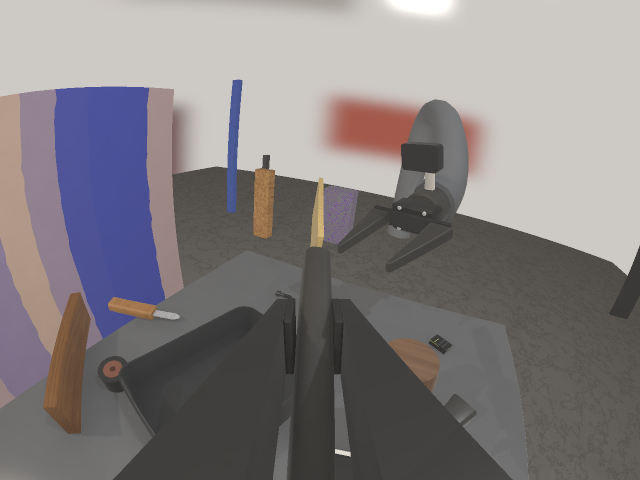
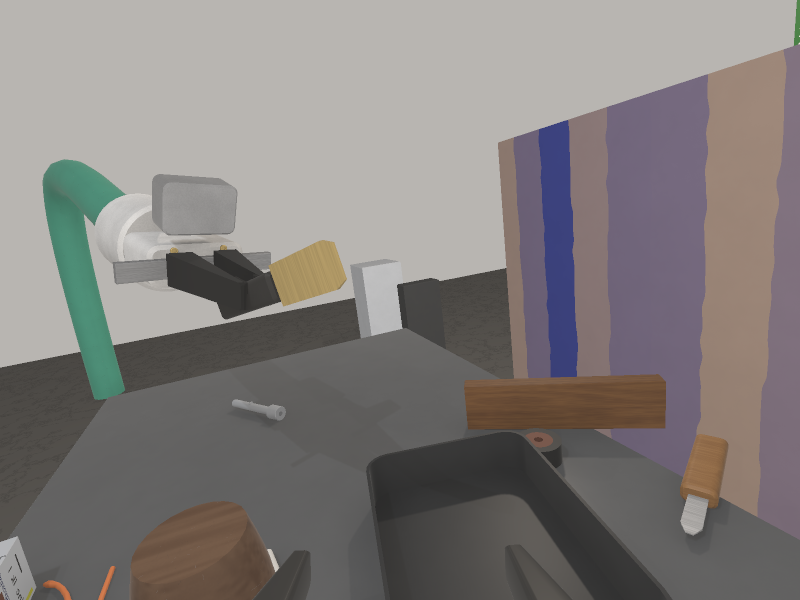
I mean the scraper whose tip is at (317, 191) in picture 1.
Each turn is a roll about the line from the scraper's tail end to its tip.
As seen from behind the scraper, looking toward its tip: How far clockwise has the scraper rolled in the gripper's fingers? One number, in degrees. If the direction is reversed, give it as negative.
8.3
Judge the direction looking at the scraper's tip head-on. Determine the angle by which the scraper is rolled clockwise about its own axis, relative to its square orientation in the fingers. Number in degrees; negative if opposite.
-8.3
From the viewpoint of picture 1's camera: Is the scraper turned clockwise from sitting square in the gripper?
Yes
